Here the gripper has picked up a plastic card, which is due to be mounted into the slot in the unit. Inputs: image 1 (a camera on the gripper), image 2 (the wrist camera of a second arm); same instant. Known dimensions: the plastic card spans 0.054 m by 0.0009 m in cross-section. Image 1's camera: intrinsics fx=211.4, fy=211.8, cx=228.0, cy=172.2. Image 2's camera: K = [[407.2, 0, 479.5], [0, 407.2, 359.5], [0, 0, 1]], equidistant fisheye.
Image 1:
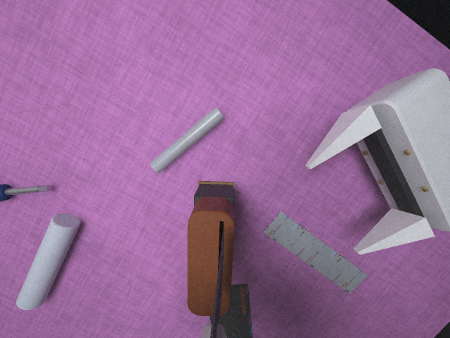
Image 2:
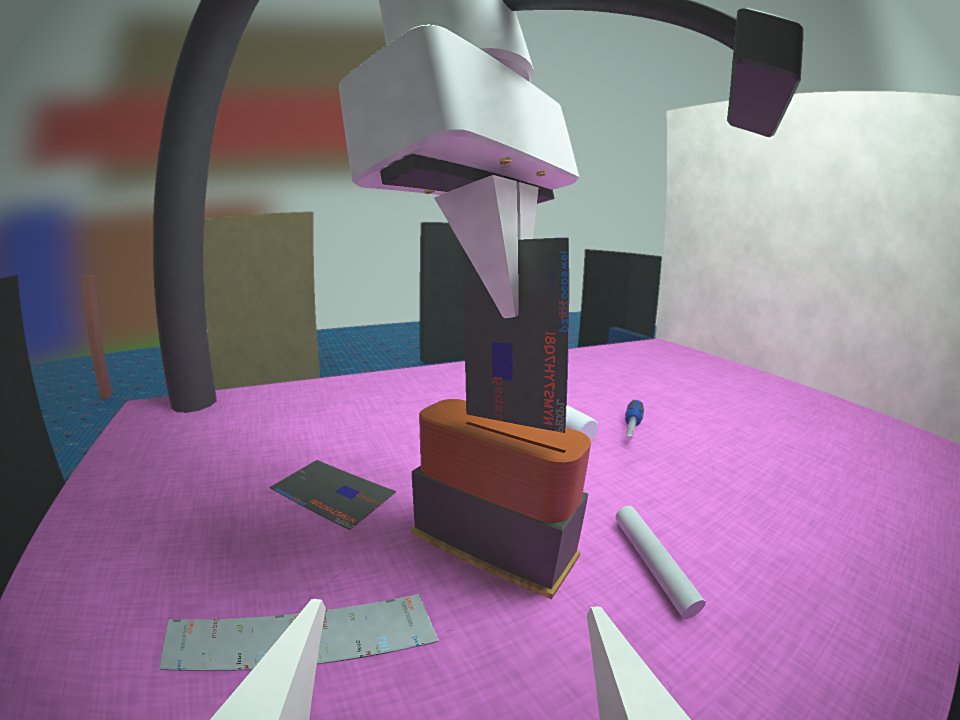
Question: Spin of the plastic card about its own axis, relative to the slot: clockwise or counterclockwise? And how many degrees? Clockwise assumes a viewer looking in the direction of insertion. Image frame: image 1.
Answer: 0°

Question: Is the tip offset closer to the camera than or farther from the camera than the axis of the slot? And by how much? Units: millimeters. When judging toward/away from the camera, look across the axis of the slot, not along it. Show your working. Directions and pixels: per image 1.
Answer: Image 1: tip at (222, 260), slot at (220, 254)
Image 2: tip at (512, 423), slot at (512, 436)
Let g be the gap along the axis, d the offset away from image 1's camera, and s the offset to the right in image 1
s ≈ 1.9 mm
In image 1 it looks 4.0 mm out along the axis: 0.54 g + 0.84 d - 0.01 s = 4.0
In image 2 it looks 6.4 mm out along the axis: 0.89 g + 0.2 d - 0.4 s = 6.4
Solving: g = 8.1 mm, d = -0.5 mm
Answer: 0.5 mm closer

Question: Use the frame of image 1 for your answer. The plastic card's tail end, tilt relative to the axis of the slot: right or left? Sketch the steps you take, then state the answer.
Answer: Tip at (222, 260)
50 mm back along its center line: (216, 324)
If it were straight, that would be at (221, 318)
The difference has a component of 4.5 px left
At about 1.91 px/mm, that's 4.5 / 1.91 = 2.4 mm
Its tail end leans asin(2.4 / 50) = 3° that way, so its tip points right
Answer: Left

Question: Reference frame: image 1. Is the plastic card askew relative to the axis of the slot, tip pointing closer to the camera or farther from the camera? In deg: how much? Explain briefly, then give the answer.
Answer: If it were straight, the plastic card would be seen about 34° from end-on
It's seen about 39° from end-on
Its tail end leans 39 - 34 = 5° farther from the camera, so its tip points closer to the camera
Answer: 5° closer
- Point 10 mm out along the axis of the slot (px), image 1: (220, 262)
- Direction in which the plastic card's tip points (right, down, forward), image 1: [0.04, -0.28, 0.96]
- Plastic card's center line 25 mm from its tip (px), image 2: (513, 372)
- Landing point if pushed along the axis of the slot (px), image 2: (511, 438)
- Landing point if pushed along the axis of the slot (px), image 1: (222, 254)
